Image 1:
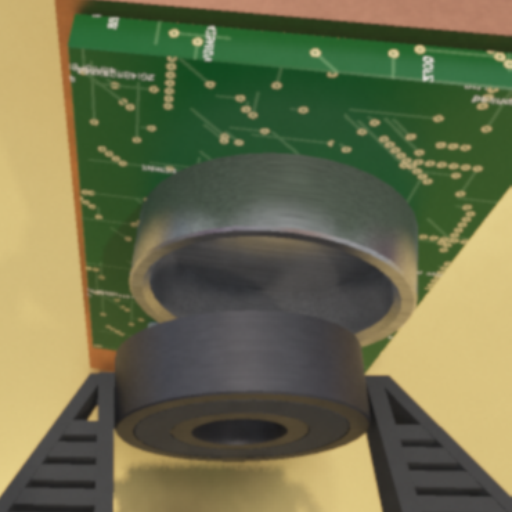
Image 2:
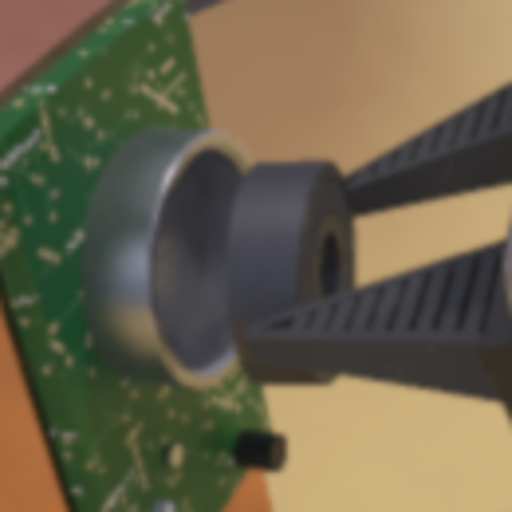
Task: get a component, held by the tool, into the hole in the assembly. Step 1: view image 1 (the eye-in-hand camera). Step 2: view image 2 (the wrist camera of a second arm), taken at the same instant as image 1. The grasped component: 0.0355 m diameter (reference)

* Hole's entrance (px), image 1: (266, 301)
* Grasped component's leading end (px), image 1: (234, 359)
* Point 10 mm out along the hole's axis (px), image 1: (260, 361)
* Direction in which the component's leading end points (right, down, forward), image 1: [0.03, -0.91, 0.41]
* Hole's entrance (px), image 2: (213, 260)
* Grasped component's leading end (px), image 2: (262, 273)
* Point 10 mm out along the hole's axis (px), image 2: (269, 264)
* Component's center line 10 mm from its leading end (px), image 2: (324, 273)
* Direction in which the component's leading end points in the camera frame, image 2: [-0.98, -0.06, 0.19]
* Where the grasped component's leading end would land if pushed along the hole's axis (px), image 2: (203, 268)
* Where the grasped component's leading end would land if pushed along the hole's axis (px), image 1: (241, 296)
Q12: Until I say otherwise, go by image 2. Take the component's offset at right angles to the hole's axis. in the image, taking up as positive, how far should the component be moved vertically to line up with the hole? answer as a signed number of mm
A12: +1.5 mm
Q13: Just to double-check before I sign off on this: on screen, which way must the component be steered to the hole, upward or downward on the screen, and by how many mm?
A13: Upward, 1.5 mm
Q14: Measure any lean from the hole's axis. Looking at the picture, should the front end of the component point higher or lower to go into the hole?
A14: higher
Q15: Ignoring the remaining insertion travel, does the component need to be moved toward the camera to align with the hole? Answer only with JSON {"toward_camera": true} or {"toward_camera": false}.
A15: {"toward_camera": false}
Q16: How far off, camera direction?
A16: 3.6 mm too close to the camera.
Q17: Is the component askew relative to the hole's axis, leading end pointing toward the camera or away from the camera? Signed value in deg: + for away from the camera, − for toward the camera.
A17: -8
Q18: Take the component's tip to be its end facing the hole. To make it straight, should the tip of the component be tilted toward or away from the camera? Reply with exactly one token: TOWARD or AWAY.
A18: AWAY
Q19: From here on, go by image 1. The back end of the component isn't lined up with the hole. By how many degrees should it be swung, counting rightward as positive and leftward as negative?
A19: -8°
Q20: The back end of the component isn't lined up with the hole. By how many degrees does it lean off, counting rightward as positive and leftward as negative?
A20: +8°
